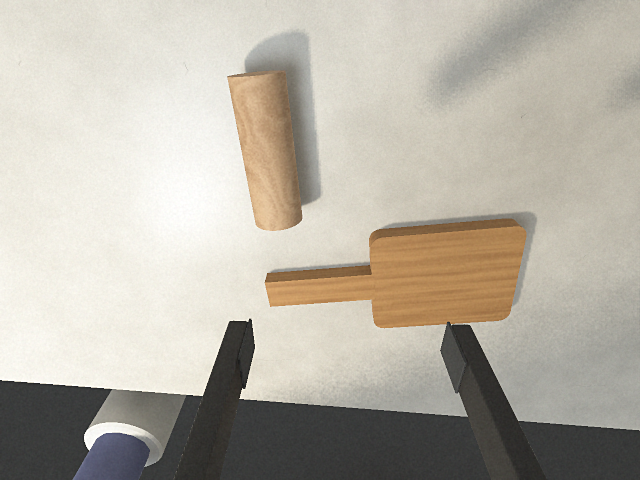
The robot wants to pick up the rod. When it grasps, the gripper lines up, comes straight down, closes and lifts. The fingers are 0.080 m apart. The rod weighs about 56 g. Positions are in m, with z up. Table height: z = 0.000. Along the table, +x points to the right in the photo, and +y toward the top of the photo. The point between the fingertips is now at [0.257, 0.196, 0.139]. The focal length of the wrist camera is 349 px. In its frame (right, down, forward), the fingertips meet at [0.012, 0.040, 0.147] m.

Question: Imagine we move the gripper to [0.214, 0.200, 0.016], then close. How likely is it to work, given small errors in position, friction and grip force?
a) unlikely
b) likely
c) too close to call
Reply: b

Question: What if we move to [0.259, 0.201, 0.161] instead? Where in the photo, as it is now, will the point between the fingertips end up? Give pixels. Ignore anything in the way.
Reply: [357, 368]

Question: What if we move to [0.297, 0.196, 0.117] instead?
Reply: [429, 302]

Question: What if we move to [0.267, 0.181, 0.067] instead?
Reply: [357, 267]

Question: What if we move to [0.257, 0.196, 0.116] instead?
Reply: [346, 299]
